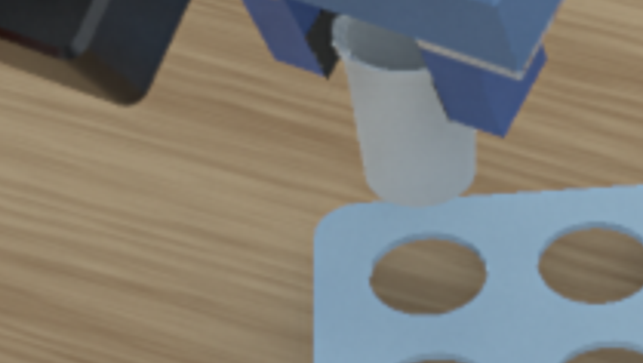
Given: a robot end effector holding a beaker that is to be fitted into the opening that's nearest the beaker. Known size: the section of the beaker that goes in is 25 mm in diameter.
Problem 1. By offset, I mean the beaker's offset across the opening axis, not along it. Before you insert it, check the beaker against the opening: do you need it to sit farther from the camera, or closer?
Closer
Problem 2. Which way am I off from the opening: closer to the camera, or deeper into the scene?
Deeper into the scene.
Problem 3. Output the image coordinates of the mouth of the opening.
(428, 273)
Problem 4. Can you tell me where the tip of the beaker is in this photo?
(420, 170)
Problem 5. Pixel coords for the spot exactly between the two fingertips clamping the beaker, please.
(410, 61)
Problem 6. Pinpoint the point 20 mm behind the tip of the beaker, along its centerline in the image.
(414, 101)
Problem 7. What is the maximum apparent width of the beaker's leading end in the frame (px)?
110
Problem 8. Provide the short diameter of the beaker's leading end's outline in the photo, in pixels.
72
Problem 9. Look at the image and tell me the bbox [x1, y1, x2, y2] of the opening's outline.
[368, 232, 487, 316]
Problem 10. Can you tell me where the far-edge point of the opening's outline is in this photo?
(424, 232)
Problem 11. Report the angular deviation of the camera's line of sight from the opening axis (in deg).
46
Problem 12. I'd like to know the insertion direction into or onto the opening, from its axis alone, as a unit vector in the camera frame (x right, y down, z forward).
[0.00, 0.68, 0.74]
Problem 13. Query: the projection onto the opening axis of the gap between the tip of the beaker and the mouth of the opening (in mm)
20.3
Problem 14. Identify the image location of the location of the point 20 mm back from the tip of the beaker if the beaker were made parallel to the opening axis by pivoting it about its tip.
(414, 102)
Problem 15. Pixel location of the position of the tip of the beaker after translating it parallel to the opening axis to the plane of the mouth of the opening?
(426, 235)
